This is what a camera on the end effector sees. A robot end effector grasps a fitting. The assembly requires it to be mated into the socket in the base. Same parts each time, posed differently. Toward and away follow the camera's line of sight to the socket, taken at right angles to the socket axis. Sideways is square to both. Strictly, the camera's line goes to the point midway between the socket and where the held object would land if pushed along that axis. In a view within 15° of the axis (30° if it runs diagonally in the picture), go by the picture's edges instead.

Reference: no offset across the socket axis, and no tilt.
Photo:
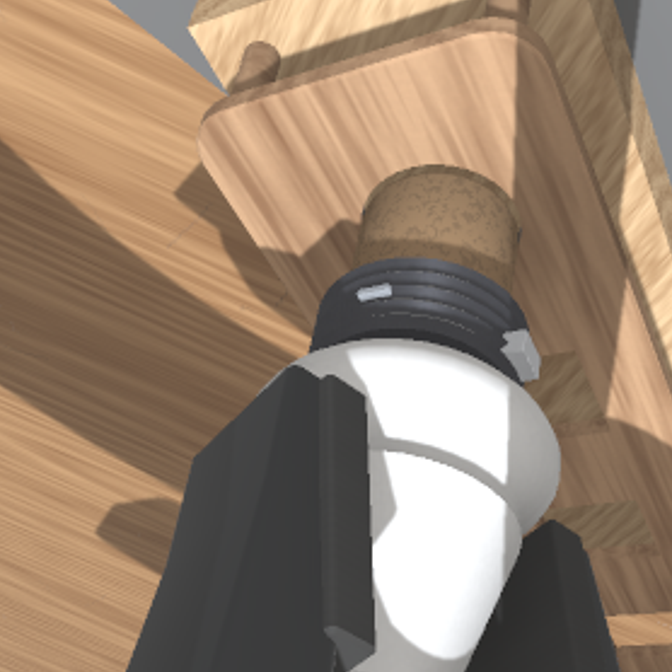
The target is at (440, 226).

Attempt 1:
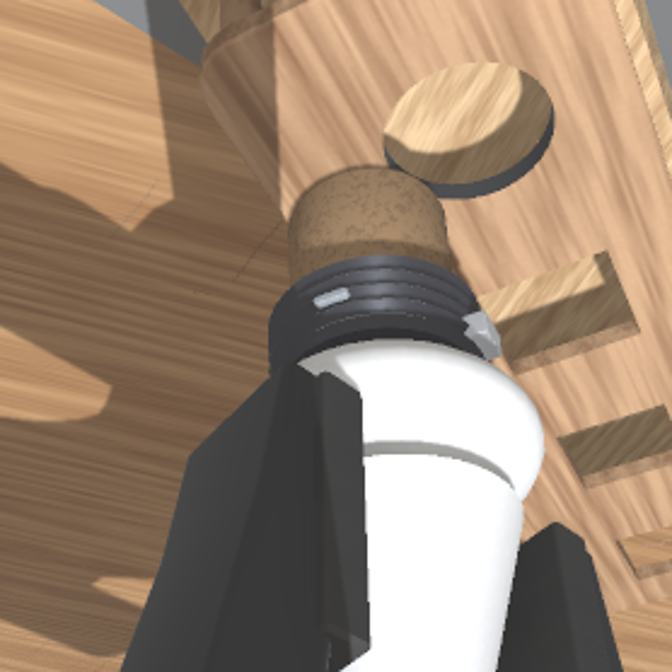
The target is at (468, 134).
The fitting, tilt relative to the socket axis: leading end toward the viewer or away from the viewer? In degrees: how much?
Toward, 1 degree
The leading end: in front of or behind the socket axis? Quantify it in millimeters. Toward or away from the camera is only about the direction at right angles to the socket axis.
Behind, 10.6 mm
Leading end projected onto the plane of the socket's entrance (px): (365, 219)

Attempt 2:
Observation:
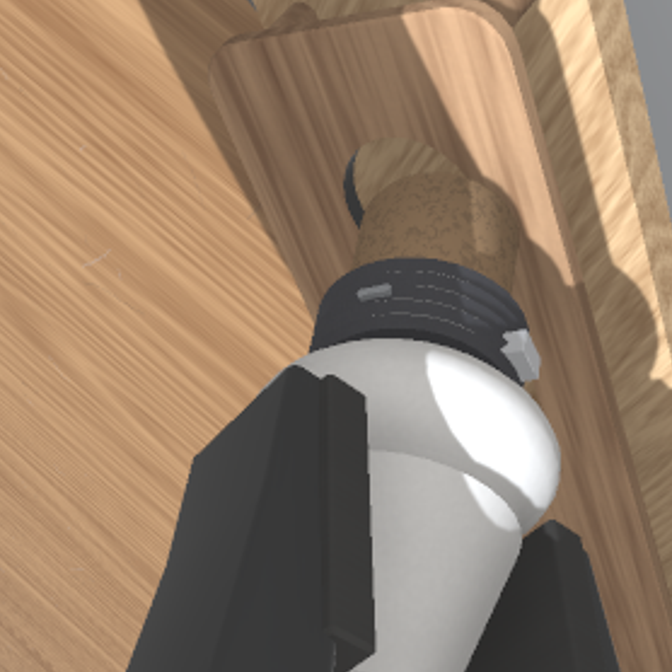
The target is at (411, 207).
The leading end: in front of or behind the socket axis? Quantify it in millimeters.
In front, 3.8 mm
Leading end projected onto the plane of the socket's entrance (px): (453, 212)

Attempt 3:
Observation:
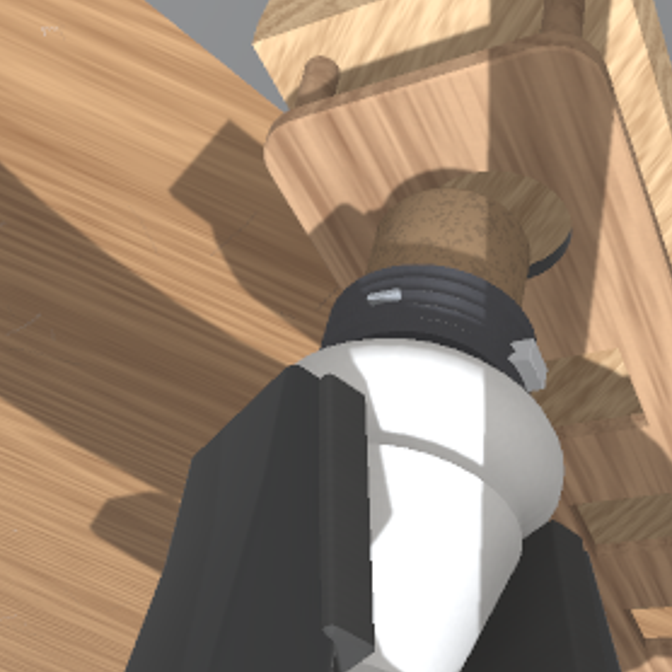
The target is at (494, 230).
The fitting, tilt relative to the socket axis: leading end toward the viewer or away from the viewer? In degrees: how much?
Away, 2 degrees
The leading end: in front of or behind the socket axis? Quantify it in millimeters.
In front, 4.3 mm
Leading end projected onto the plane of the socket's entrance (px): (459, 202)

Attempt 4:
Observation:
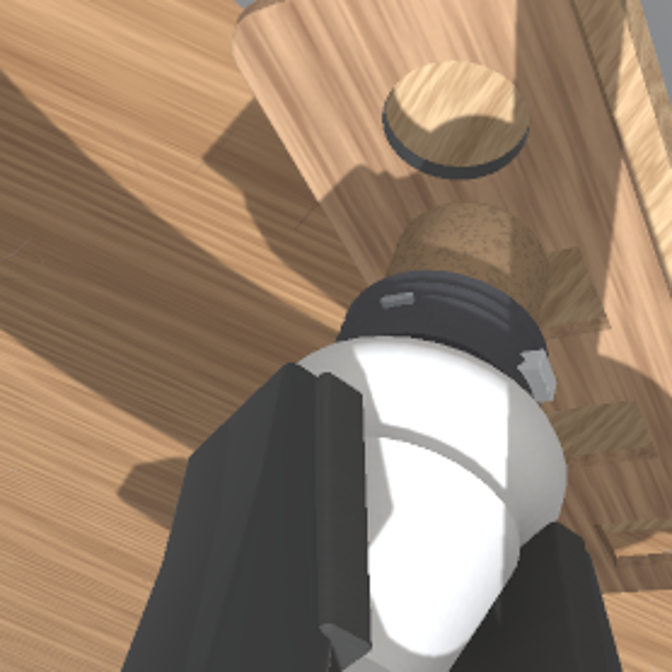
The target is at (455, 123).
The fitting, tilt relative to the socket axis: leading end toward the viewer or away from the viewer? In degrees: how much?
Away, 6 degrees
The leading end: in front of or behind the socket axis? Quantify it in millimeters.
Behind, 1.4 mm
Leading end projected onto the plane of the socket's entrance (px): (492, 136)

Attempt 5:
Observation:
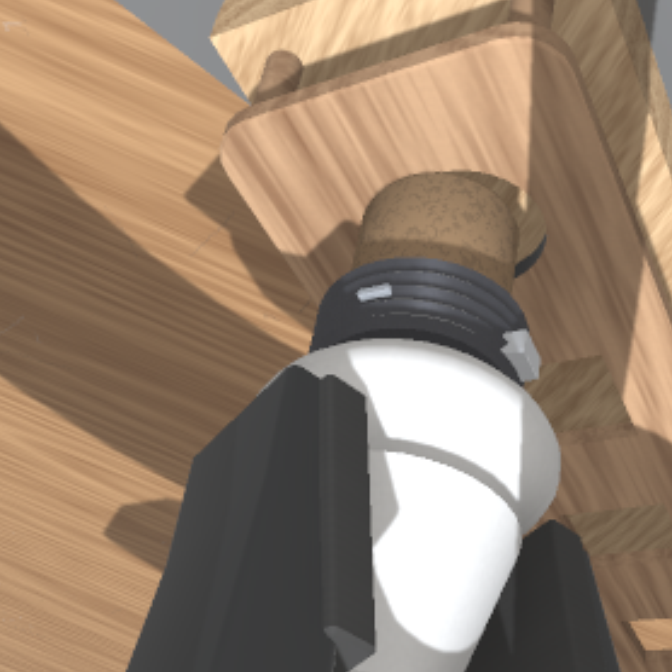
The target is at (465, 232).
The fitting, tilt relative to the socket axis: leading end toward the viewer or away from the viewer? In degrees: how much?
0 degrees
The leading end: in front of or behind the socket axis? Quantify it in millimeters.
0.0 mm
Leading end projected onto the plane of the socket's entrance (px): (440, 229)

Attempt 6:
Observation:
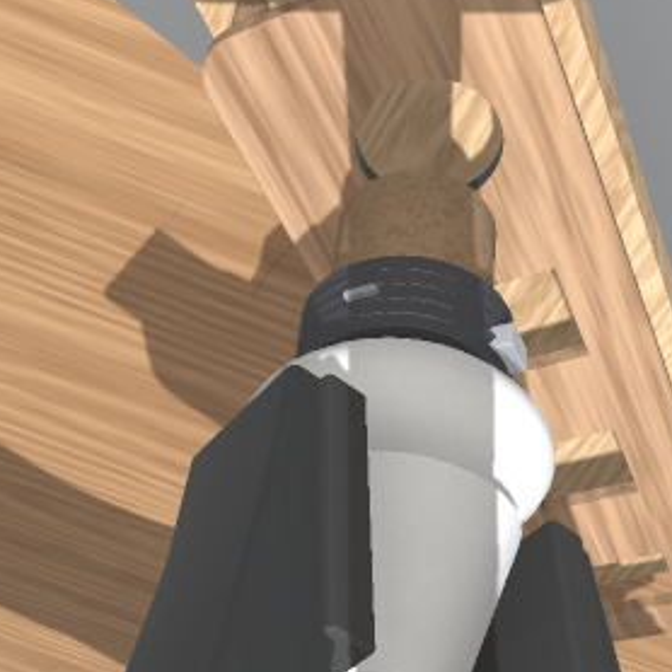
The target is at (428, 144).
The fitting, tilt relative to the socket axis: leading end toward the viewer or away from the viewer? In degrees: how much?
Toward, 6 degrees
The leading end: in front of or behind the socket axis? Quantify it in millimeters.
In front, 2.3 mm
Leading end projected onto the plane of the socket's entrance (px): (422, 130)

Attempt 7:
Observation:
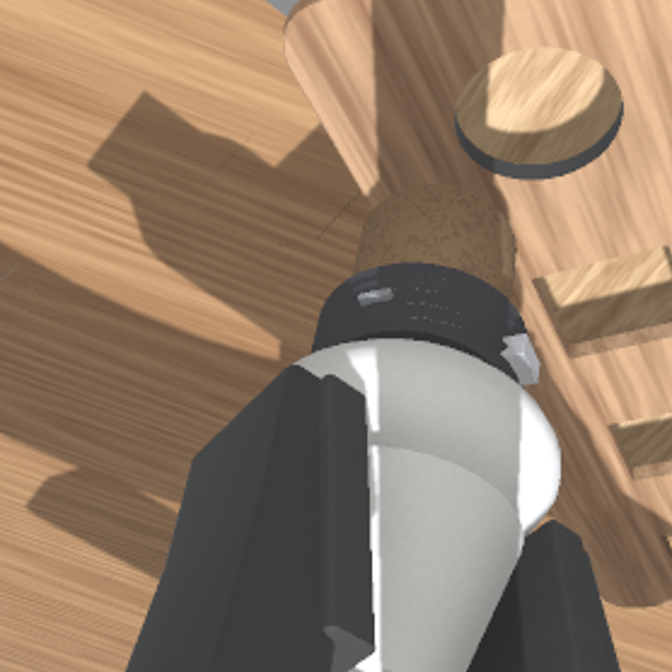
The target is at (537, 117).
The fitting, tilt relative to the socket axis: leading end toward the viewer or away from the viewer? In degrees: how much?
Away, 4 degrees
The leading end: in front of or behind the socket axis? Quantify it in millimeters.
Behind, 11.7 mm
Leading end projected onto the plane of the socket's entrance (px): (441, 190)
